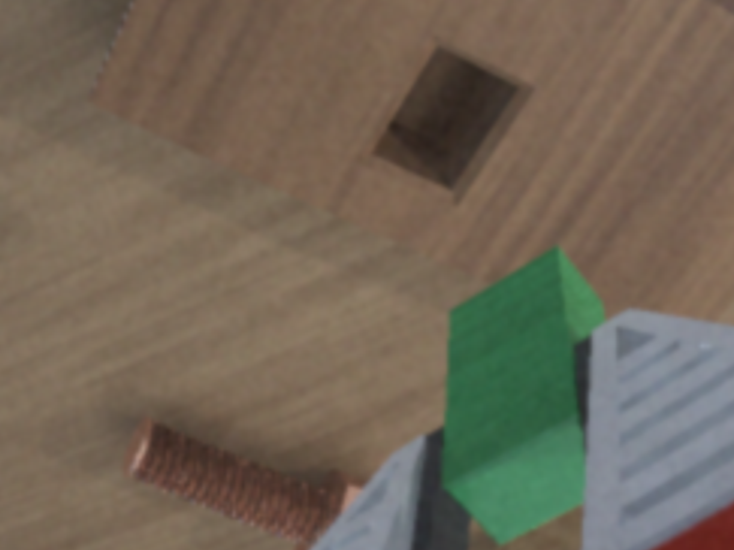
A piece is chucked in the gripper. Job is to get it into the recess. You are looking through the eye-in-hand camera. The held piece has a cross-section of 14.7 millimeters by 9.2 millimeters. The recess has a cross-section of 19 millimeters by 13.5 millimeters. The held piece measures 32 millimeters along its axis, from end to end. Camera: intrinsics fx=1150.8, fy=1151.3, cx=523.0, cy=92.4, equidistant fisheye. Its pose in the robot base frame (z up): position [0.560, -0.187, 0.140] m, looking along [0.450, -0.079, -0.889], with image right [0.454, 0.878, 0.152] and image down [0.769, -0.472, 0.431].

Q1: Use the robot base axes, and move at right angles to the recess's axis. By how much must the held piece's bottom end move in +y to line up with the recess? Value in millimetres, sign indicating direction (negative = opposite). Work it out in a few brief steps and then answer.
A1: Move right ≈ -4.7 mm, along [0.30, 0.96, 0.00]
Move away from the camera ≈ -4.4 mm, along [0.96, -0.30, 0.00]
y: -4.7 × 0.96 + -4.4 × -0.3 = -3.2 mm
Answer: -3.2

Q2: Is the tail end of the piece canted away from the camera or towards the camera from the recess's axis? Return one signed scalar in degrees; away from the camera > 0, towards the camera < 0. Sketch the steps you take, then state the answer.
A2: Tip at (525, 303)
30 mm back along its center line: (536, 475)
If it were straight, that would be at (575, 490)
The difference has a component of 21.4 px towards the camera
At about 7.37 px/mm, that's 21.4 / 7.37 = 2.9 mm
Its tail end leans asin(2.9 / 30) = 6° that way, so its tip points away from the camera
Answer: -6

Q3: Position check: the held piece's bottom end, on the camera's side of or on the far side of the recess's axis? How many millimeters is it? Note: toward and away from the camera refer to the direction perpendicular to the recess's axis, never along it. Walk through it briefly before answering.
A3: Tip at (525, 303), recess at (445, 125)
Gap along the axis ≈ 38.4 mm
Pushed straight in, it lands at (483, 144)
Its miss has a component of 27.4 px away from the camera
Scale that way ≈ 6.24 px/mm
Offset = 27.4 / 6.24 = 4.4 mm
Answer: Far side, 4.4 mm

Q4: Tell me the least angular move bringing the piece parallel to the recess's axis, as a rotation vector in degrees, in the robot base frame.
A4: [-4, 7, 0]

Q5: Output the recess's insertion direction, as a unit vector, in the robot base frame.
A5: [0.00, 0.00, -1.00]

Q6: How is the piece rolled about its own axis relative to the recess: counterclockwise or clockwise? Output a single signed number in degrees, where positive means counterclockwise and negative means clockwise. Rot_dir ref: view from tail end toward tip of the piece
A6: -24

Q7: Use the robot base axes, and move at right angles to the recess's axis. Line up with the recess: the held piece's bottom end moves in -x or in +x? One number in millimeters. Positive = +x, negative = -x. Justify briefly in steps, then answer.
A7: Move right ≈ -4.7 mm, along [0.30, 0.96, 0.00]
Move away from the camera ≈ -4.4 mm, along [0.96, -0.30, 0.00]
x: -4.7 × 0.3 + -4.4 × 0.96 = -5.6 mm
Answer: -5.6

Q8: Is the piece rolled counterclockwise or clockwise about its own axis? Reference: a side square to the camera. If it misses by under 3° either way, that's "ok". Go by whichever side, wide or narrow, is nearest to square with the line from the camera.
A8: Counterclockwise
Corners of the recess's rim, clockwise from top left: (438, 49), (521, 91), (452, 196), (370, 158)
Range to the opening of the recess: 16.1 cm
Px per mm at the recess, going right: 7.1
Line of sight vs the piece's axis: 32°
